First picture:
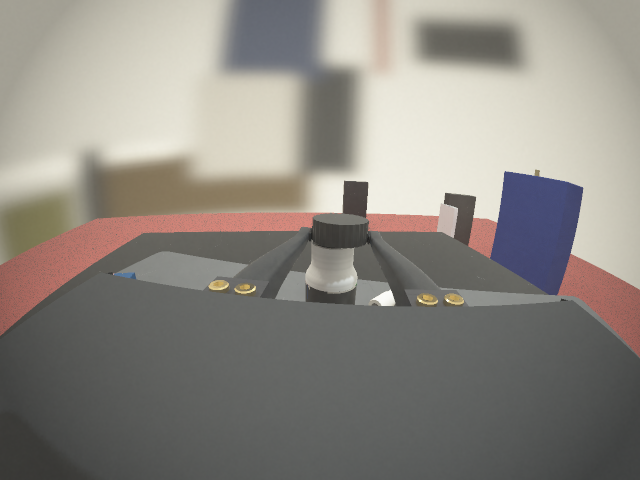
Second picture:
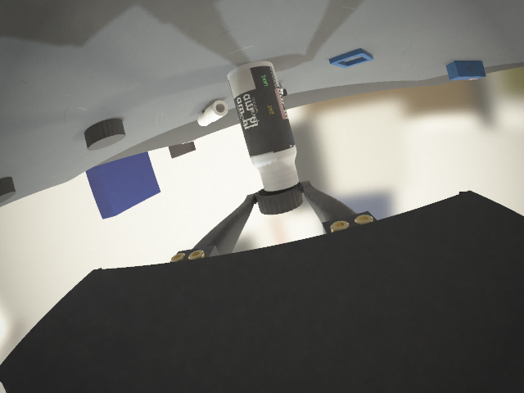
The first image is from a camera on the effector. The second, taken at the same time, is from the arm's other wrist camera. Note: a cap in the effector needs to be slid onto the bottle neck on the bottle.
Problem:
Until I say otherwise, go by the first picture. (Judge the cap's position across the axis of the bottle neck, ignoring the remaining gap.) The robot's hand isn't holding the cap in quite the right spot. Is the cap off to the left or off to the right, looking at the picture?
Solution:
It's off to the right.
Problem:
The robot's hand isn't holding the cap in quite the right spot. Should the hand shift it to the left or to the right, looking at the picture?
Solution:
It should shift it to the left.
